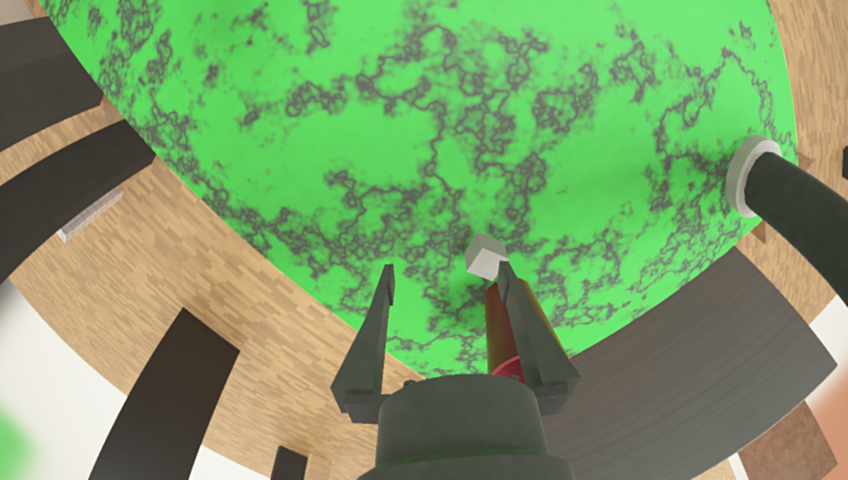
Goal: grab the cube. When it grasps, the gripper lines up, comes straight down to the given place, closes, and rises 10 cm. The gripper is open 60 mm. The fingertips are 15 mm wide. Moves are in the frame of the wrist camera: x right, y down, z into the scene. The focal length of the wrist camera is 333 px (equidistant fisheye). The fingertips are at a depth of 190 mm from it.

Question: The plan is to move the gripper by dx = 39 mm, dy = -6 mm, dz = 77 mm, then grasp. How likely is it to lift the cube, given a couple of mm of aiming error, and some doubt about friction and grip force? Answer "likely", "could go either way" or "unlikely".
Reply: likely

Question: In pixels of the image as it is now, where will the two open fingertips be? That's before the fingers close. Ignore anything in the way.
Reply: (451, 256) and (523, 254)

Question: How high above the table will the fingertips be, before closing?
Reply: 13 mm

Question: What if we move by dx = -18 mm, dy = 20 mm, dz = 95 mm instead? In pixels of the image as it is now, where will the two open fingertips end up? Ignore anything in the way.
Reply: (383, 285) and (453, 284)

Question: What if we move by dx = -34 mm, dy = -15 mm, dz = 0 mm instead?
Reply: (336, 247) and (439, 244)
